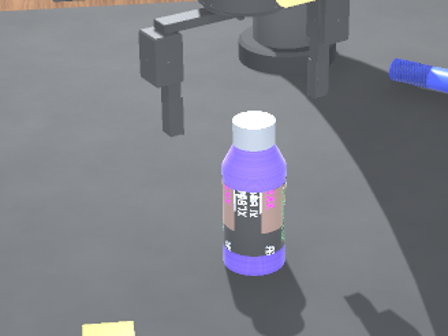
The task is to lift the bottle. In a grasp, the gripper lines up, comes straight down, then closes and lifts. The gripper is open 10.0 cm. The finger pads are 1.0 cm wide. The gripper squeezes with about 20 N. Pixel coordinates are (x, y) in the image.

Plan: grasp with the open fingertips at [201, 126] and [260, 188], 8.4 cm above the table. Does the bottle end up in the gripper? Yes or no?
No
